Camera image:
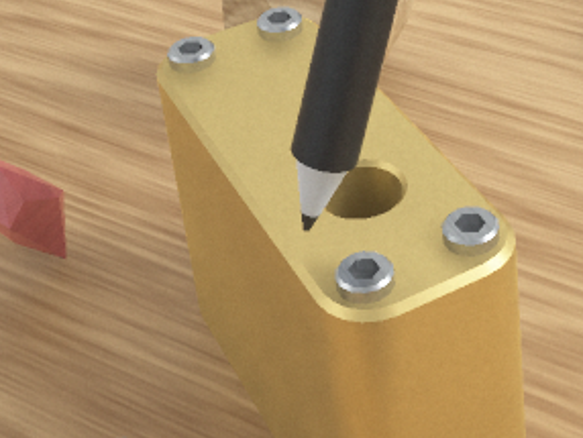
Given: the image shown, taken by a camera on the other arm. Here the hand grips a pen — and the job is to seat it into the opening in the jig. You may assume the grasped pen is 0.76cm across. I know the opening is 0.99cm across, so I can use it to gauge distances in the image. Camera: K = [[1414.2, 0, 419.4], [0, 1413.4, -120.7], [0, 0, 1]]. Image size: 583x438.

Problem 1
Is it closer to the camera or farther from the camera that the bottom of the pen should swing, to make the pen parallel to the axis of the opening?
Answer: Farther
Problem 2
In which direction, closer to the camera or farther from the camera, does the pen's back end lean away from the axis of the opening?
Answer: Farther
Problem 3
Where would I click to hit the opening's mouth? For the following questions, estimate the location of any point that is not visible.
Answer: (361, 188)
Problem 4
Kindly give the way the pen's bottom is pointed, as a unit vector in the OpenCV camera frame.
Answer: [-0.23, 0.93, 0.29]
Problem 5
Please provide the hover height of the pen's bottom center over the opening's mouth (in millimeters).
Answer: 2.8 mm
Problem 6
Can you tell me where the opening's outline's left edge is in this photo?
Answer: (320, 194)
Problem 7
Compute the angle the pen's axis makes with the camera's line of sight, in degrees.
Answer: 59°
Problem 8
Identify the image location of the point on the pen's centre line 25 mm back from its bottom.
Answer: (354, 30)
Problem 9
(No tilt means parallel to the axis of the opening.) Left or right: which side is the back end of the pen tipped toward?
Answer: Right
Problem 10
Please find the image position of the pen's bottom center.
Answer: (306, 229)
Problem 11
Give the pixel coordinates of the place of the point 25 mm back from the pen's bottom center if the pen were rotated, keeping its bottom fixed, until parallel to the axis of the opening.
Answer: (281, 42)
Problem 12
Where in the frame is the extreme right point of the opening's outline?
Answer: (401, 182)
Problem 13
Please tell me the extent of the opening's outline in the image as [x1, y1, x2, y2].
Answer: [319, 162, 401, 215]
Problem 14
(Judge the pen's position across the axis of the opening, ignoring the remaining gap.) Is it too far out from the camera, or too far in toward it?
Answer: Too far in toward the camera, 9.4 mm.
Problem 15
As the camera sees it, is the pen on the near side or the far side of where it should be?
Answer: the near side
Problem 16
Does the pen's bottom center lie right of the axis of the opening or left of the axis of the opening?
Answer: Left
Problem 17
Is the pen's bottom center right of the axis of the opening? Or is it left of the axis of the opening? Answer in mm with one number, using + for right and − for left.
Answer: -6.9
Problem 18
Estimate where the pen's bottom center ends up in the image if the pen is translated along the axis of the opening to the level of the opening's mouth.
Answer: (308, 249)
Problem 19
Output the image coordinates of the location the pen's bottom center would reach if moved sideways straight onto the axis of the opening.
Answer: (358, 169)
